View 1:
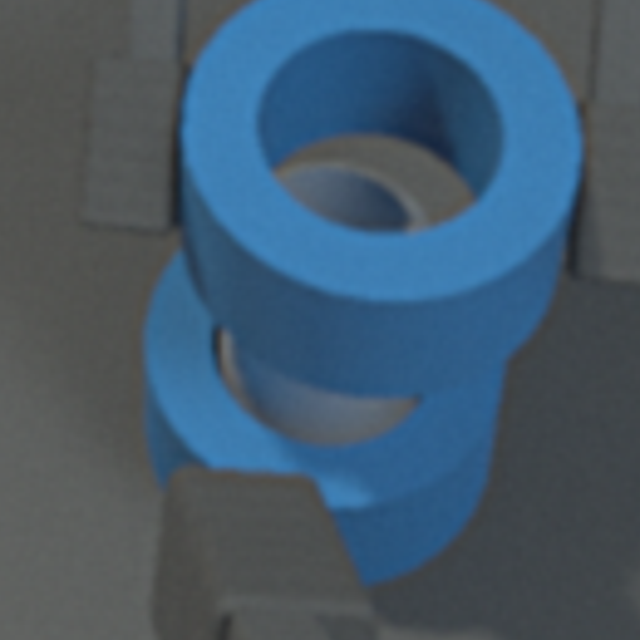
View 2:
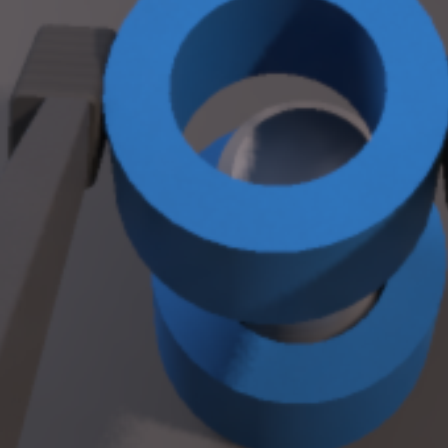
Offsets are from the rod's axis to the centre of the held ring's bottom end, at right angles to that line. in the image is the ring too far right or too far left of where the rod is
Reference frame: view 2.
too far left

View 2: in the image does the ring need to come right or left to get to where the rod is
right
